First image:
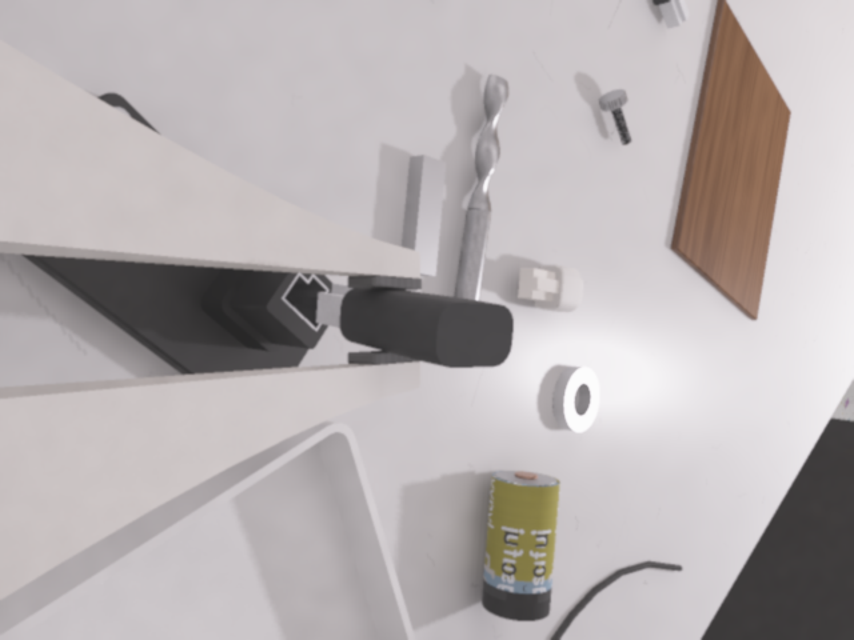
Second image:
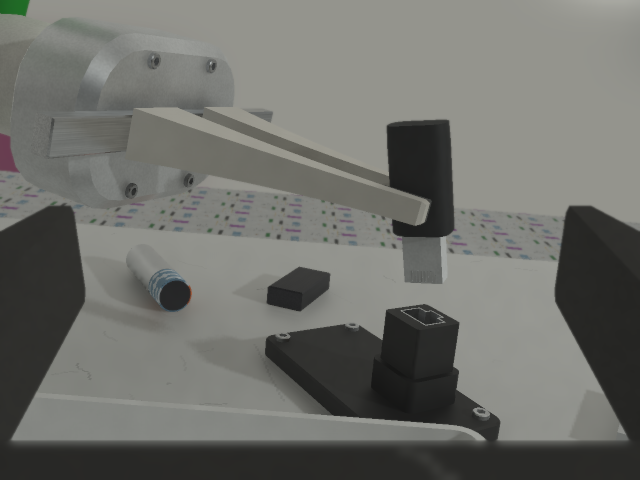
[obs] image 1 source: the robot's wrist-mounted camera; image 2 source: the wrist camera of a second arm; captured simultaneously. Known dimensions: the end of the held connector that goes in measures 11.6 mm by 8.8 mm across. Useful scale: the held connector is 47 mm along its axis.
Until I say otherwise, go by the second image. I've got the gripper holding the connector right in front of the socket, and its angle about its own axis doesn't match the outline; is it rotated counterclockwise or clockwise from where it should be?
It's rotated 36.5° counterclockwise from where it should be.
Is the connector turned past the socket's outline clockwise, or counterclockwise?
counterclockwise
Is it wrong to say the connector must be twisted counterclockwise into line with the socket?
Yes
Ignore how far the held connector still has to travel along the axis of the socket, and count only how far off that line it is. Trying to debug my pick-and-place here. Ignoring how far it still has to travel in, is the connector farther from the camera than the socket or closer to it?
Closer
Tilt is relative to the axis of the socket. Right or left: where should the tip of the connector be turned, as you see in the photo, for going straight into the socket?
left
